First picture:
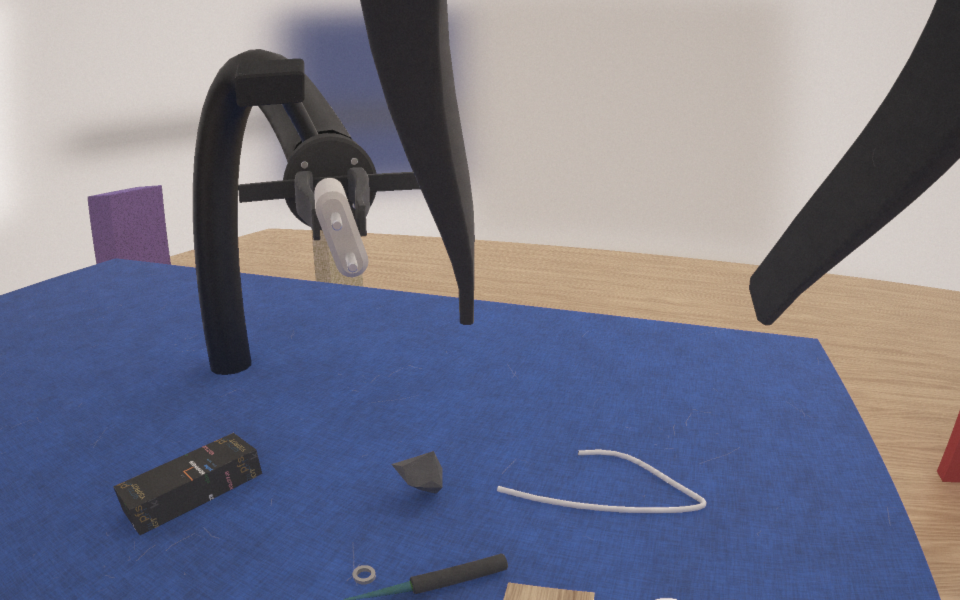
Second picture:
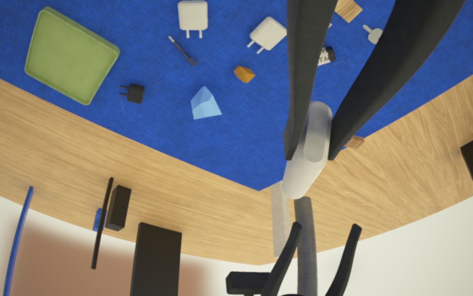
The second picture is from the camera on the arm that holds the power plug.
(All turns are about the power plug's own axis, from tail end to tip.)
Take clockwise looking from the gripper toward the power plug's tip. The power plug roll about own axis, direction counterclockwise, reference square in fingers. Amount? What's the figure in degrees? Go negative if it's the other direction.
-16

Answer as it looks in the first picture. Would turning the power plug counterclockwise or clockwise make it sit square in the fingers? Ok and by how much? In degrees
Clockwise, 16 deg

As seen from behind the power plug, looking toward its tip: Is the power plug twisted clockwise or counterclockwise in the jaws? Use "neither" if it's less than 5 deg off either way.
Clockwise

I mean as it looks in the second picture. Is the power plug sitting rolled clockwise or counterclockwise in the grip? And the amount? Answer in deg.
Clockwise, 16 deg
